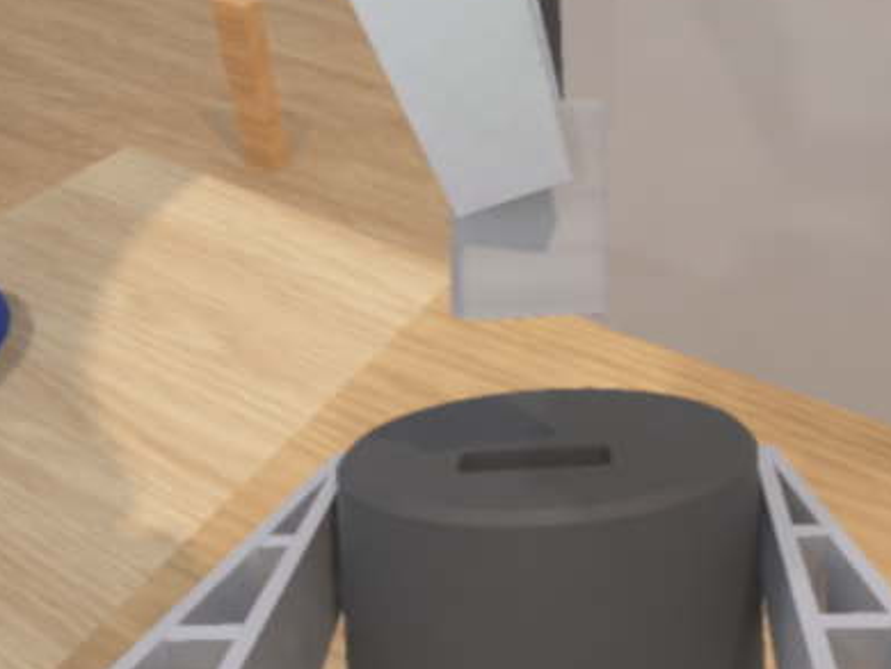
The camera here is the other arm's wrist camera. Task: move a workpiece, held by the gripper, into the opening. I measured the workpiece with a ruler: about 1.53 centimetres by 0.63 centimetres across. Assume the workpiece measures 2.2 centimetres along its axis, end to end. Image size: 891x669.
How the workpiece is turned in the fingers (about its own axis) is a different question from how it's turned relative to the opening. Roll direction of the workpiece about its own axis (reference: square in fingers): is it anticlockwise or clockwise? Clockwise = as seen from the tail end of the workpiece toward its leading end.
anticlockwise
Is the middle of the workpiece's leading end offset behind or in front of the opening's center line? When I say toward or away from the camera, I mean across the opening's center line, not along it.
in front
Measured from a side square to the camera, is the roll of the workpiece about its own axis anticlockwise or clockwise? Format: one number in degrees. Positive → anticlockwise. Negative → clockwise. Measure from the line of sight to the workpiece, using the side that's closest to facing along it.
15
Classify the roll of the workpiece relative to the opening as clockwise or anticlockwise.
anticlockwise
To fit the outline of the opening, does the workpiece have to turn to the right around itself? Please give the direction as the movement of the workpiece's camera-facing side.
no
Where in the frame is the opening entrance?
(535, 458)
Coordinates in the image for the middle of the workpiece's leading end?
(528, 312)
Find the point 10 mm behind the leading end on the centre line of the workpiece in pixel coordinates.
(527, 215)
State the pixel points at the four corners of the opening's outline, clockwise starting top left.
(461, 452), (609, 444), (612, 464), (455, 473)
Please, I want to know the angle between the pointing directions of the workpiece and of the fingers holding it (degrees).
18
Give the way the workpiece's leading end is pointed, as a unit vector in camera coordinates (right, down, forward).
[0.00, 1.00, 0.02]
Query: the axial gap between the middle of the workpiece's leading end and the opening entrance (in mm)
15.7
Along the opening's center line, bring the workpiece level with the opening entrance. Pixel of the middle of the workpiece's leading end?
(535, 464)
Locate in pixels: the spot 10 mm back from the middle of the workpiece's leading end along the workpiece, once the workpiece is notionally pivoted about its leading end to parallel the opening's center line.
(524, 215)
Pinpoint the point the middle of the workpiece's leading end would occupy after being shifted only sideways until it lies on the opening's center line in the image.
(528, 309)
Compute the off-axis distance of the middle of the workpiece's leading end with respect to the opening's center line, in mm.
1.9
